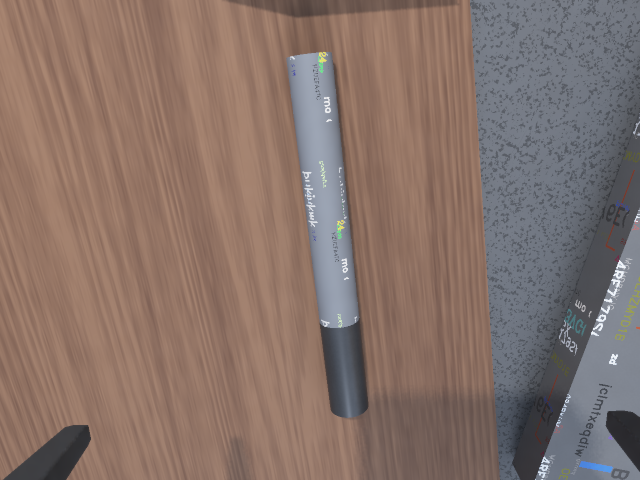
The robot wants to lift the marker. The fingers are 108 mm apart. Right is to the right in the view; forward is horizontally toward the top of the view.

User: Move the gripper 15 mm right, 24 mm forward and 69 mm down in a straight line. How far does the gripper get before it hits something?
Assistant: All the way
